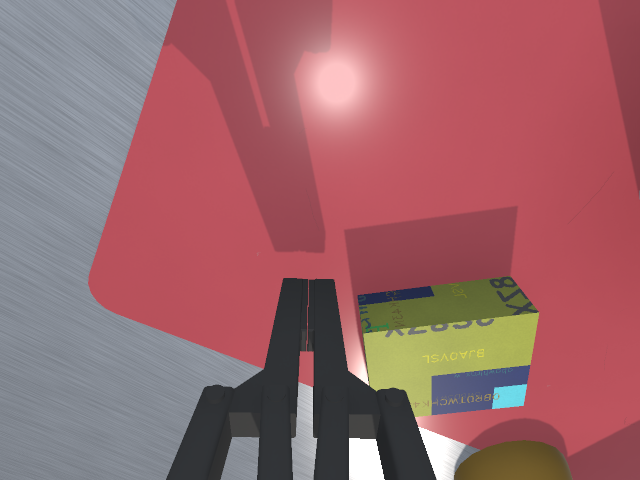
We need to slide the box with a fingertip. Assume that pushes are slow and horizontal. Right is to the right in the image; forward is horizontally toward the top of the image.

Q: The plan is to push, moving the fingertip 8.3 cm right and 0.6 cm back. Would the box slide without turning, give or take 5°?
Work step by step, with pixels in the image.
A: The push goes from (308, 288) to (519, 300).
In the image, it goes mostly right.
The center of mass is at (440, 350).
The push's line passes above the center of mass.
Pushing right, above the center of mass, turns it clockwise.
Answer: No
